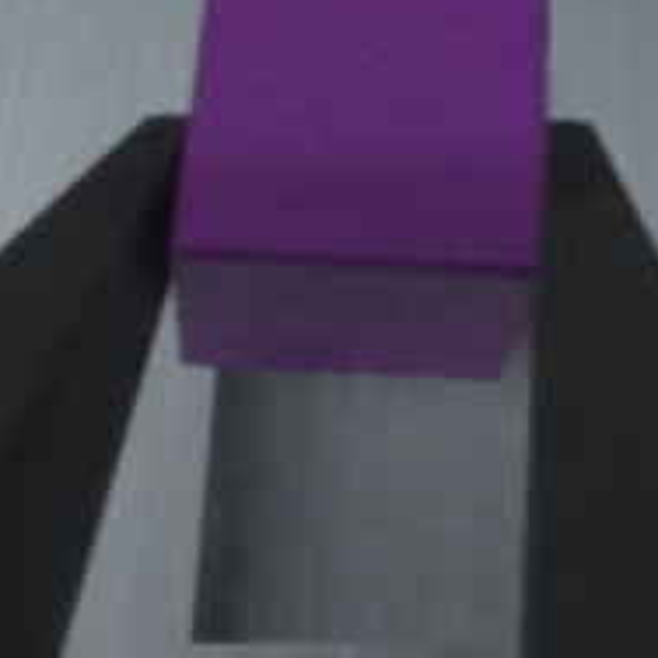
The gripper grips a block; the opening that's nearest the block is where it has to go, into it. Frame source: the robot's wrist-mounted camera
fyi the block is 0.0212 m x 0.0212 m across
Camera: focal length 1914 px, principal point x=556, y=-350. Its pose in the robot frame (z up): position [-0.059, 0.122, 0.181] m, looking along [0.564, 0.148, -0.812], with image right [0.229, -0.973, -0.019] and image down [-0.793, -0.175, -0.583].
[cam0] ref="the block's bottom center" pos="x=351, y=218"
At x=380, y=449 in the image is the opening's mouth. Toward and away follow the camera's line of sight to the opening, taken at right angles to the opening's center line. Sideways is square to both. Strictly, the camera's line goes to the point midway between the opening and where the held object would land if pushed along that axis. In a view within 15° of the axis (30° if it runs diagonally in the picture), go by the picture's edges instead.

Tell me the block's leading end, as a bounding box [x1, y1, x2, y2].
[189, 73, 498, 374]

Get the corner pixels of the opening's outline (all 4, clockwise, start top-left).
x=224, y=278, x=552, y=273, x=554, y=639, x=189, y=643

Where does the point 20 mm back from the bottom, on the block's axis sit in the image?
x=368, y=114

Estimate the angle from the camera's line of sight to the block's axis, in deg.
18.0°

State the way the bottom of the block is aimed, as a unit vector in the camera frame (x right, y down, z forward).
[-0.14, 0.56, 0.82]

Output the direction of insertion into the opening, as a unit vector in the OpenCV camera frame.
[0.02, 0.58, 0.81]

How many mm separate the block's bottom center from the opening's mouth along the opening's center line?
Unclear from nearly end-on: about 18 to 35 mm. A side view would settle it.

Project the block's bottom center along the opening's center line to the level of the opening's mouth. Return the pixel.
x=387, y=334

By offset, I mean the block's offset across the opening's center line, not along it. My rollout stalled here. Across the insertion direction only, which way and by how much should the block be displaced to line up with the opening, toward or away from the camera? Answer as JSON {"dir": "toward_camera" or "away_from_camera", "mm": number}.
{"dir": "toward_camera", "mm": 8.2}

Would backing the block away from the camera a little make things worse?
Yes

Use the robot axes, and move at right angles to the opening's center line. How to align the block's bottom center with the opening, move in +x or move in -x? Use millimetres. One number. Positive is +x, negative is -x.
-8.7

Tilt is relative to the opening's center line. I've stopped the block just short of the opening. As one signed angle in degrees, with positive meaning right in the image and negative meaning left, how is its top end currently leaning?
7.9°

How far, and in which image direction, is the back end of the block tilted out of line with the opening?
7.9° to the right

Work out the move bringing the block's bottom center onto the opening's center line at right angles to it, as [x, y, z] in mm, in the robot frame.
[-8.7, -1.9, 0.0]

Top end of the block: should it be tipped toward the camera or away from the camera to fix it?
away

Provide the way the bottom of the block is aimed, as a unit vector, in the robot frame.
[-0.02, 0.16, -0.99]

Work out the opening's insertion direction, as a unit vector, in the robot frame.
[0.00, 0.00, -1.00]
